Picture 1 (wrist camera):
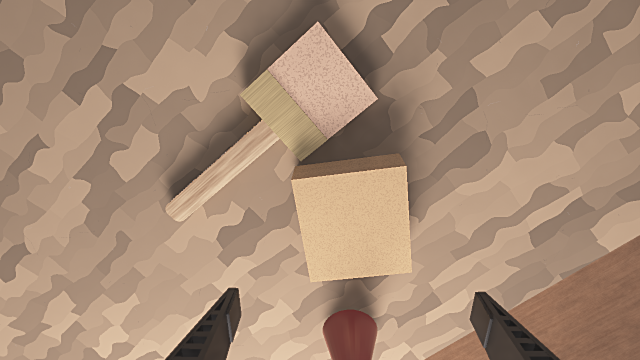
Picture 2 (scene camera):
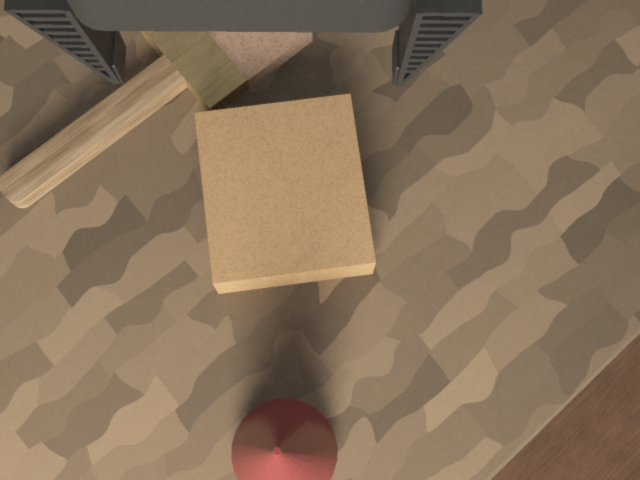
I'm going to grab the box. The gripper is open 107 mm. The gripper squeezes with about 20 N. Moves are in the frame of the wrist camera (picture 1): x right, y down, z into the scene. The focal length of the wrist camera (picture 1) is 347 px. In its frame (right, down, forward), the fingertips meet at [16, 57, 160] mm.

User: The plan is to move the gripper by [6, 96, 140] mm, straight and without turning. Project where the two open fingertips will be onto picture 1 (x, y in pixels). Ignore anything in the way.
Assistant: [283, 354] and [407, 357]

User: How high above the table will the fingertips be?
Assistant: 36 mm

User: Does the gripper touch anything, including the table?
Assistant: No.

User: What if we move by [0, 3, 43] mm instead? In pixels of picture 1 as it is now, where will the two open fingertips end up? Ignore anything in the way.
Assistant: [257, 280] and [439, 283]

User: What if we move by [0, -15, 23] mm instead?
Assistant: [250, 257] and [452, 260]

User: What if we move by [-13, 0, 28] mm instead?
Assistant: [229, 283] and [426, 286]

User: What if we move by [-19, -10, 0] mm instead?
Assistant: [200, 280] and [431, 284]
